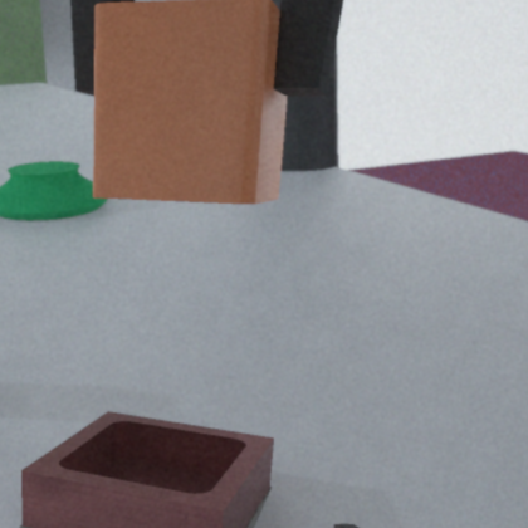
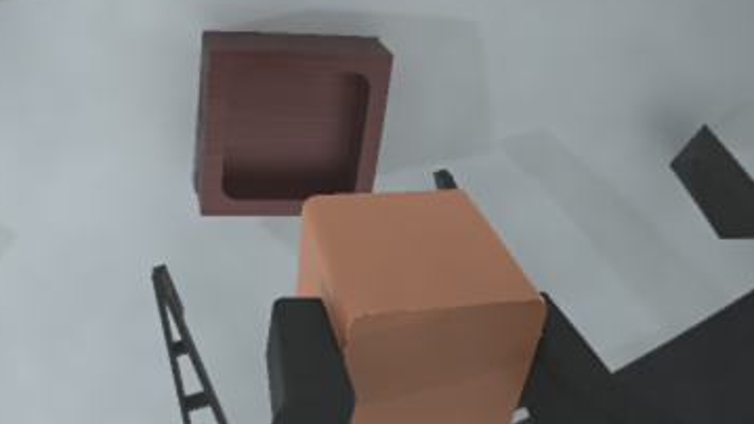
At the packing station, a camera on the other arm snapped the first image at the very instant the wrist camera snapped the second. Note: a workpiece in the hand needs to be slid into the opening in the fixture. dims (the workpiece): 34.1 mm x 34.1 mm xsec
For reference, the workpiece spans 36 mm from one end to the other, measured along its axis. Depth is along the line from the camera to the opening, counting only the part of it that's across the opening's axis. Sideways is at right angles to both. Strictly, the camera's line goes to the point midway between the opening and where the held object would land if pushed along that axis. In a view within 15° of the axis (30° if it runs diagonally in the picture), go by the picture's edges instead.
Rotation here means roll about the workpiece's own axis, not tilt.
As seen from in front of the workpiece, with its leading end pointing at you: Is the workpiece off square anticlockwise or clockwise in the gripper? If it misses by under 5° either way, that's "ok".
ok
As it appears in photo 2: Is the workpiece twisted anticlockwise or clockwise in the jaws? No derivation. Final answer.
Anticlockwise
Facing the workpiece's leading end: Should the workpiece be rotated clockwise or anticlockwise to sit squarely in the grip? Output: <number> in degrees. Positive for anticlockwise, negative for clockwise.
3
